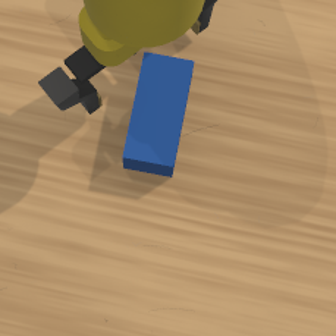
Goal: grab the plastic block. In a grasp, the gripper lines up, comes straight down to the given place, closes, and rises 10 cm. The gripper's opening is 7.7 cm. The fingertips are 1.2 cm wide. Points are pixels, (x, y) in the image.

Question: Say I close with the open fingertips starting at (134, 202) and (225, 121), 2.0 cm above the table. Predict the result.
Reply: It slips out as the fingers close.
